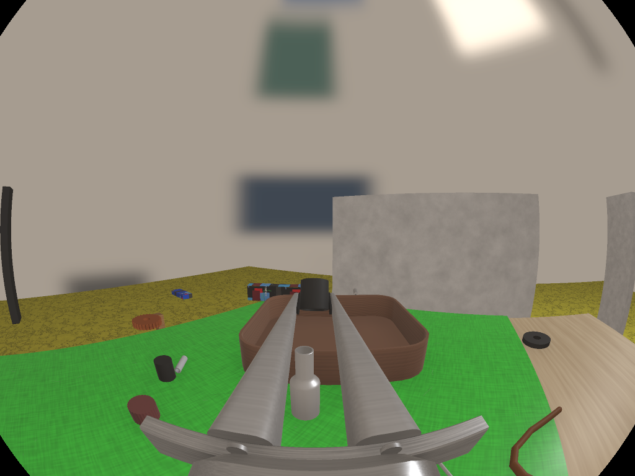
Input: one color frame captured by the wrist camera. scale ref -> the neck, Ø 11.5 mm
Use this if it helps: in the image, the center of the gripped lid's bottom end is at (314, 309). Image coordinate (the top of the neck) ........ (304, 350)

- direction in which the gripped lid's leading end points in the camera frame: [-0.02, 0.92, -0.40]
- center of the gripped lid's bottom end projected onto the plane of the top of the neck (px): (314, 344)
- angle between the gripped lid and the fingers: 124°
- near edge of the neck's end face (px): (304, 354)
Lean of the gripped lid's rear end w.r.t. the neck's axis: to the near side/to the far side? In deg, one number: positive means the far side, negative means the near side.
25
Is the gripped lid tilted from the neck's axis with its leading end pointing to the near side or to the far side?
near side
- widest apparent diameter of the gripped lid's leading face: 29 px
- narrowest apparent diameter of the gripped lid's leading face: 3 px
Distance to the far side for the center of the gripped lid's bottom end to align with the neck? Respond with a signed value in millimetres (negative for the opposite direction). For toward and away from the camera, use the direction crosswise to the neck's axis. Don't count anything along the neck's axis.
-7.0
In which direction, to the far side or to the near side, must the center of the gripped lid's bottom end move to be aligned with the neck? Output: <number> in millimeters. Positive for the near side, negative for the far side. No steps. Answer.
7.0
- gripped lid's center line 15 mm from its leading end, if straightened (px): (314, 286)
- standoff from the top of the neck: 24.0 mm
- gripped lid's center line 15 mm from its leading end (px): (314, 285)
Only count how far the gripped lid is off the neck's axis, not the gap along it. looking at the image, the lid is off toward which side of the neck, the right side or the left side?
the right side
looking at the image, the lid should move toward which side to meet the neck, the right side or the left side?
the left side
